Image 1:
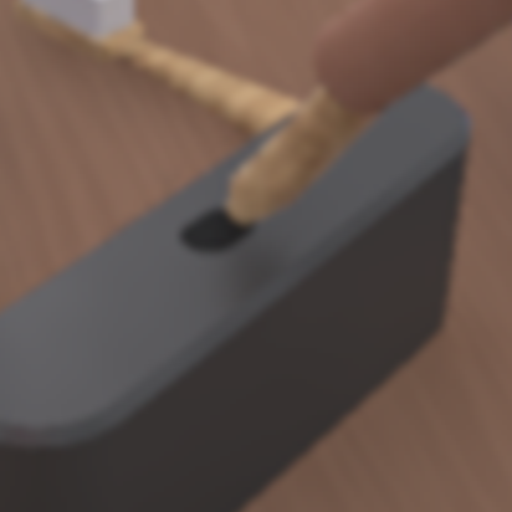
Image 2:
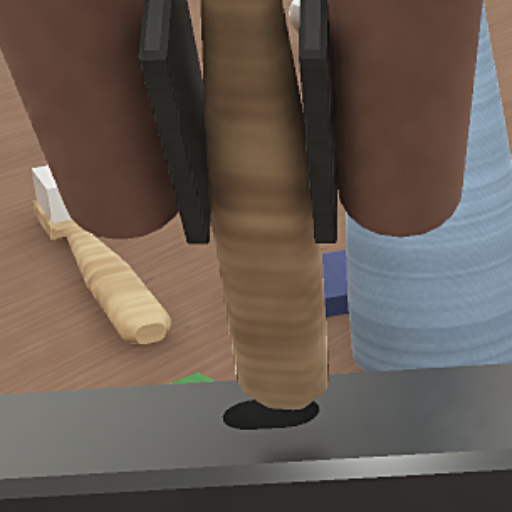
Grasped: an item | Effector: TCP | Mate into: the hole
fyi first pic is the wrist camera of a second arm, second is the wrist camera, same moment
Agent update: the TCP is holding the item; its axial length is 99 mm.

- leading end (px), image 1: (247, 206)
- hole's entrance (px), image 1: (217, 230)
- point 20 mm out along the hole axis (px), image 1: (224, 101)
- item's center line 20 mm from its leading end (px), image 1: (330, 122)
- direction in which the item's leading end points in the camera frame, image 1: [-0.46, 0.60, 0.65]
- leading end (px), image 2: (285, 394)
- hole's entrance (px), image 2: (271, 413)
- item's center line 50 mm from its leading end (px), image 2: (252, 103)
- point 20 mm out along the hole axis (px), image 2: (253, 259)
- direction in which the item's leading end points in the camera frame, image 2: [0.00, 0.60, 0.80]
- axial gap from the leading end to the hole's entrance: 4 mm
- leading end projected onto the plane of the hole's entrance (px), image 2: (288, 423)
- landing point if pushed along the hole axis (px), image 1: (245, 230)
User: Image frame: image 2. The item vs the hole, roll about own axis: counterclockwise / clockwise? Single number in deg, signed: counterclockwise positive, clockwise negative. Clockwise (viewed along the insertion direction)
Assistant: -6
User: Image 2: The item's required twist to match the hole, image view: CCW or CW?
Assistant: CCW
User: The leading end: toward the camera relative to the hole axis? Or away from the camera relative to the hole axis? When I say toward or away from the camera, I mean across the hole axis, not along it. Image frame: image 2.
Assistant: toward
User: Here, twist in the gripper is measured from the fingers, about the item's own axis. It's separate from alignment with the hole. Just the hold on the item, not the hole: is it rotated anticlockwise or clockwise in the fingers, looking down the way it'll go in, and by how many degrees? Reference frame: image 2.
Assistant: Clockwise, 6°
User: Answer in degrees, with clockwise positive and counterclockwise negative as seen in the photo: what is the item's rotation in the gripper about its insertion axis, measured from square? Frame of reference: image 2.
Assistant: +6°
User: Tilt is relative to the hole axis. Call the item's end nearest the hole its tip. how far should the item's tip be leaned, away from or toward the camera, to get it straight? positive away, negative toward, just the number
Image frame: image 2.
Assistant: -33°
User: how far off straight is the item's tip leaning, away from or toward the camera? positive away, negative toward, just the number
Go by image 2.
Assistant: +33°
